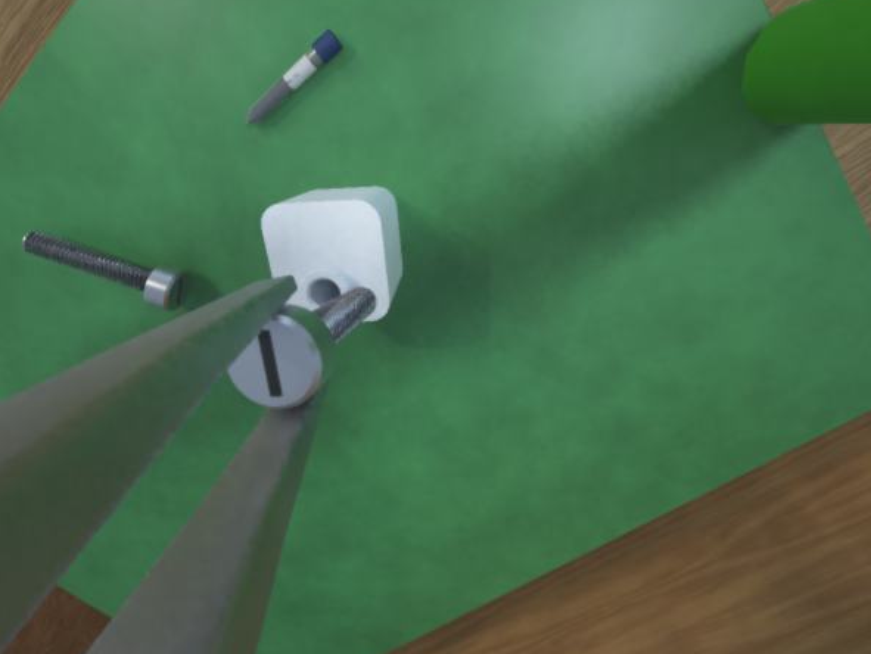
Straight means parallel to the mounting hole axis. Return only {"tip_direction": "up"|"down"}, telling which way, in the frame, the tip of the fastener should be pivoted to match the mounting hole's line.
{"tip_direction": "up"}

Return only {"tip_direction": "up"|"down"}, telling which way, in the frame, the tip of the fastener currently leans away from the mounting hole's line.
{"tip_direction": "down"}

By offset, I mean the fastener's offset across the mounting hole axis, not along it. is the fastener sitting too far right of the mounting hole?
yes

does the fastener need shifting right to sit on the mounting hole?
no

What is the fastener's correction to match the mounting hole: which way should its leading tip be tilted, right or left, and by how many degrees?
Left, 3.9 degrees
